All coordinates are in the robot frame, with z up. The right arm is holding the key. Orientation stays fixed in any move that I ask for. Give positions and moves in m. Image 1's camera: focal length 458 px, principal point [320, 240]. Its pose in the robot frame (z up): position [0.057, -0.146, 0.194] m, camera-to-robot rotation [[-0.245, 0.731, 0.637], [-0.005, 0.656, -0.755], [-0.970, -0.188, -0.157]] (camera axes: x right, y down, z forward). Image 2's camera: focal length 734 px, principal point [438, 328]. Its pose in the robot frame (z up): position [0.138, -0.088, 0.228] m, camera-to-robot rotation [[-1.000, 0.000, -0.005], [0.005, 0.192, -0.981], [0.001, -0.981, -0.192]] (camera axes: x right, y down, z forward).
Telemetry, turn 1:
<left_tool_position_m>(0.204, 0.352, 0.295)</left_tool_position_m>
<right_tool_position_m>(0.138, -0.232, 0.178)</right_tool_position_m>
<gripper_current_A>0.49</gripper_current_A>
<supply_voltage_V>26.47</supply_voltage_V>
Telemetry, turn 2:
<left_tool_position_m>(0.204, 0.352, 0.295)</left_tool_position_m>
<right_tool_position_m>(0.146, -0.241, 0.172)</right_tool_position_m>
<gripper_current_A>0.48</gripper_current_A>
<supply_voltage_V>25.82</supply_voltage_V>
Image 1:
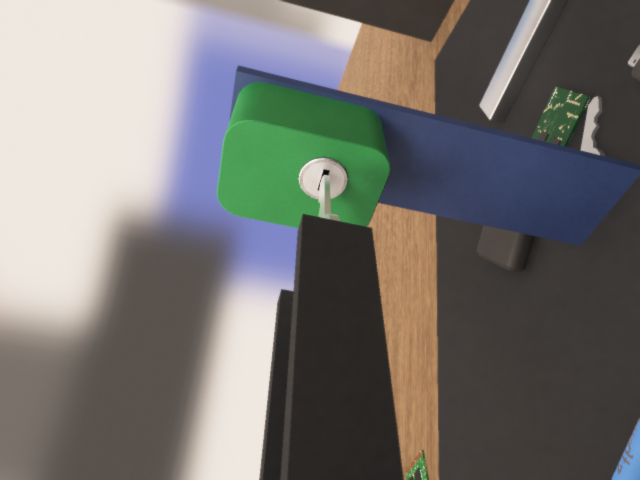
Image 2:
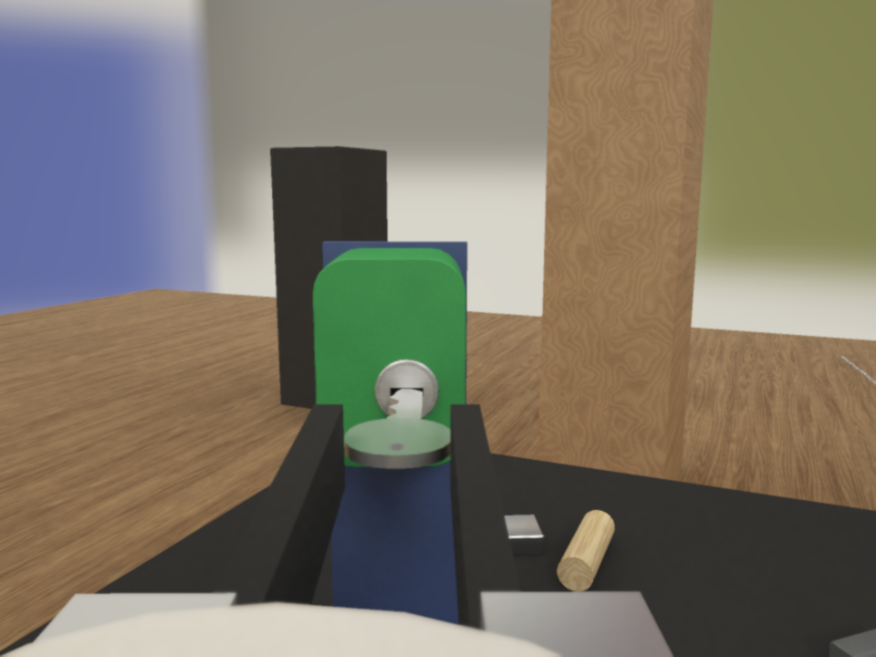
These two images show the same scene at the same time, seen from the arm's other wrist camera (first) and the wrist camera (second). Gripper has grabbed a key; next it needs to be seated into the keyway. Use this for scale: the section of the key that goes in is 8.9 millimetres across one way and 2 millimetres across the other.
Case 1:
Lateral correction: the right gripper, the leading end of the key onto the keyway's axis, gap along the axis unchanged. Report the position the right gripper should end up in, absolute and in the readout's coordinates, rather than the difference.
(0.146, -0.241, 0.172)
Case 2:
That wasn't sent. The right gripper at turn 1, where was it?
(0.138, -0.232, 0.178)
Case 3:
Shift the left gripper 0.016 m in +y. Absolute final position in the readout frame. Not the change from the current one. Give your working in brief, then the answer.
Now at (0.204, 0.352, 0.295)
Move by (0.000, 0.016, 0.000)
x: 0.204 + 0.000 = 0.204
y: 0.352 + 0.016 = 0.368
z: 0.295 + 0.000 = 0.295
Answer: (0.204, 0.368, 0.295)
